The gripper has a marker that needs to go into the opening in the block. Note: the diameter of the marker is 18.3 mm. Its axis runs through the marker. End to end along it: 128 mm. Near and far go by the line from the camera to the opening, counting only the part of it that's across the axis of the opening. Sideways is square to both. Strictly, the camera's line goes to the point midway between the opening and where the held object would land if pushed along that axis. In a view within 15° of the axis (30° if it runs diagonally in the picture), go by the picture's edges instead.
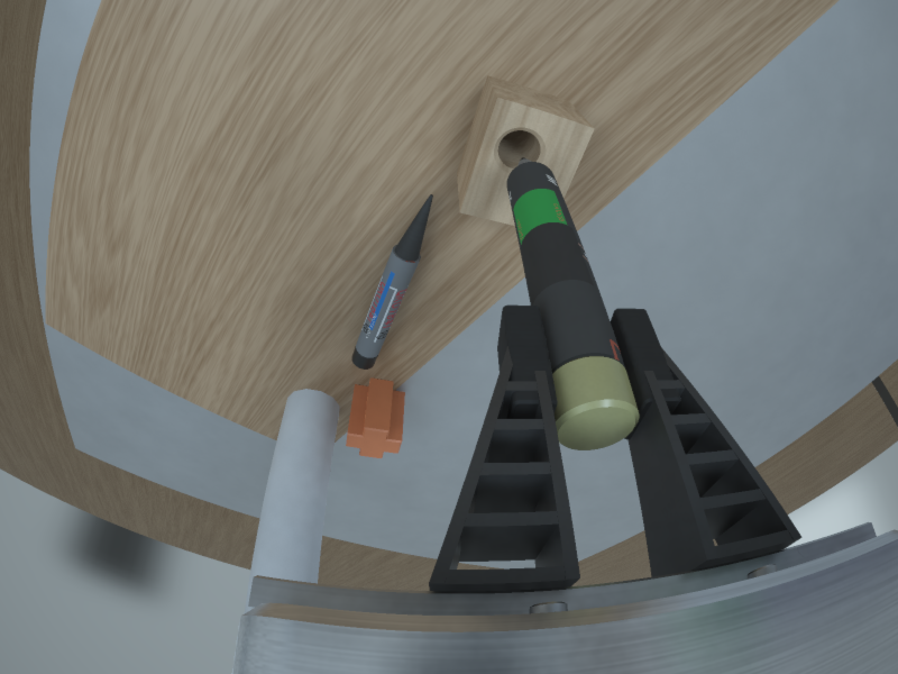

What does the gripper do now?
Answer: It's lined up and straight, so slide it straight in.
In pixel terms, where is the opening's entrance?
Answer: (520, 151)
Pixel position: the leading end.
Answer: (523, 159)
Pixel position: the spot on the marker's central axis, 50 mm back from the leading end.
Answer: (542, 221)
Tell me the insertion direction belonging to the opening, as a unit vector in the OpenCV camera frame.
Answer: [-0.01, -0.70, 0.71]
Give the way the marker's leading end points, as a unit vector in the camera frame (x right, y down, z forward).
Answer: [0.01, -0.72, 0.70]
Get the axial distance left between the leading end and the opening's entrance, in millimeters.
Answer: 8.8 mm
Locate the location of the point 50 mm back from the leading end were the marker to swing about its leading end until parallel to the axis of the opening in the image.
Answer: (546, 218)
